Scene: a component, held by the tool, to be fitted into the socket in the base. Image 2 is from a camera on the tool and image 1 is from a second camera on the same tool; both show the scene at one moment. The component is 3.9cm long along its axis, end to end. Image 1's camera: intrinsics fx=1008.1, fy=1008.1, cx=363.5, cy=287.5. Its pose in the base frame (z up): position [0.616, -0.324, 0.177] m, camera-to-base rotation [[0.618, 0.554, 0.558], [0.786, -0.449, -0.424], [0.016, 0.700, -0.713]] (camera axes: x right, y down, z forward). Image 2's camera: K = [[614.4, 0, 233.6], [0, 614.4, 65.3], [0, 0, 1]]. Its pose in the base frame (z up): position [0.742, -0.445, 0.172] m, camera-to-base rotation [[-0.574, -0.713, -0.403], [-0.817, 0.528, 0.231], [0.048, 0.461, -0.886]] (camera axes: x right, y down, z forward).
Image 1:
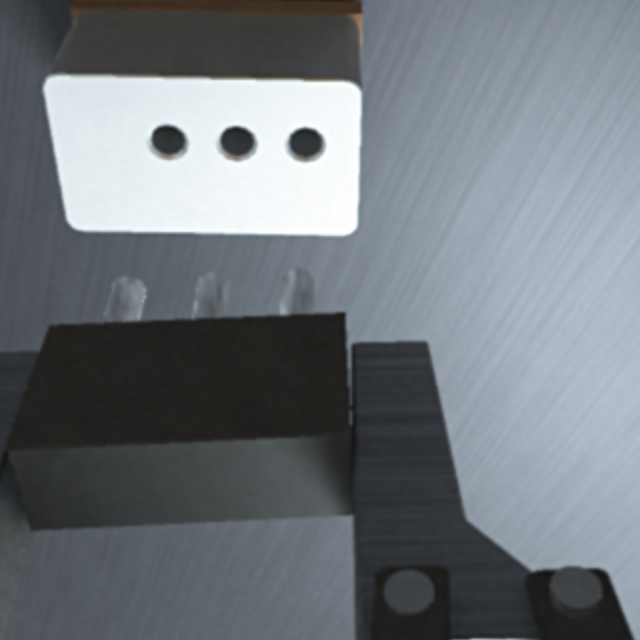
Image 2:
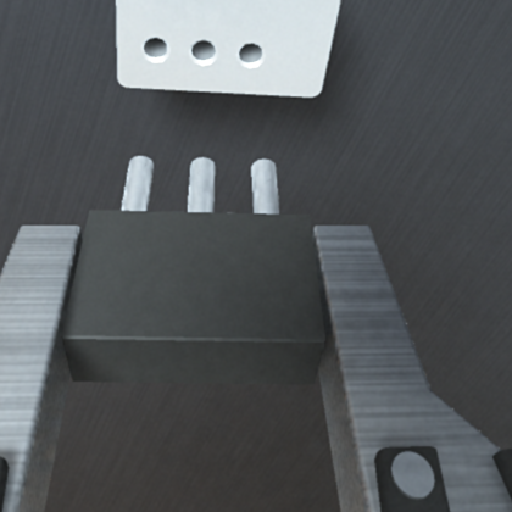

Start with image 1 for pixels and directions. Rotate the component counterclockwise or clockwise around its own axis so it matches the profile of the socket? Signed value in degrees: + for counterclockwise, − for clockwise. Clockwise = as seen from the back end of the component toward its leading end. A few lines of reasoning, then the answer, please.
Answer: Across its leading end, its midline runs from (113, 290) to (312, 282)
Matched to the socket, that would run from (113, 286) to (313, 286)
So it's rolled about 3° counterclockwise
So: -3

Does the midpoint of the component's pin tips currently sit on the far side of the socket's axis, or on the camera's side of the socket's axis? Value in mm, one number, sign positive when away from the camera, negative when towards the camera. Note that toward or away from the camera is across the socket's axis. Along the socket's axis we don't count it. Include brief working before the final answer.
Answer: Image 1: leading end at (213, 286), socket at (236, 143)
Image 2: leading end at (202, 166), socket at (203, 52)
Let g be the gap along the axis, d the offset away from image 1's camera, and s the offset to the right in image 1
s ≈ 0.0 mm
In image 1 it looks 20.5 mm out along the axis: 0.51 g + 0.86 d = 20.5
In image 2 it looks 22.3 mm out along the axis: 0.54 g - 0.82 d - 0.2 s = 22.3
Solving: g = 40.8 mm, d = -0.3 mm
So: -0.3

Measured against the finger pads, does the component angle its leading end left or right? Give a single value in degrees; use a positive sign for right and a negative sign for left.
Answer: -2

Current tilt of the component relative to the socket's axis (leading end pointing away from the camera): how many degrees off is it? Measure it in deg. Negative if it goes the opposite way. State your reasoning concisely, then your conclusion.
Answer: Leading end at (213, 286)
30 mm back along its center line: (194, 429)
If it were straight, that would be at (188, 440)
The difference has a component of 11.7 px towards the camera
At about 5.85 px/mm, that's 11.7 / 5.85 = 2.0 mm
Its back end leans asin(2.0 / 30) = 4° that way, so its leading end points away from the camera
So: 4
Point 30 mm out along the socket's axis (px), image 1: (220, 243)
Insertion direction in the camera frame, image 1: [-0.02, -0.62, 0.79]
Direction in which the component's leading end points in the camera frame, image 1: [-0.05, -0.56, 0.82]
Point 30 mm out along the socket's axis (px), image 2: (203, 129)
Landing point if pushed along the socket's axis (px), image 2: (203, 53)
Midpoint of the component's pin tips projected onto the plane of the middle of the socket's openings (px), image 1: (236, 142)

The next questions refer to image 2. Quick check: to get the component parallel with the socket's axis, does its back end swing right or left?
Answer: Right

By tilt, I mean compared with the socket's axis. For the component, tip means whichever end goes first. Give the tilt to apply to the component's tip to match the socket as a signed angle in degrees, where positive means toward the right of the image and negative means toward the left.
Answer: -2°
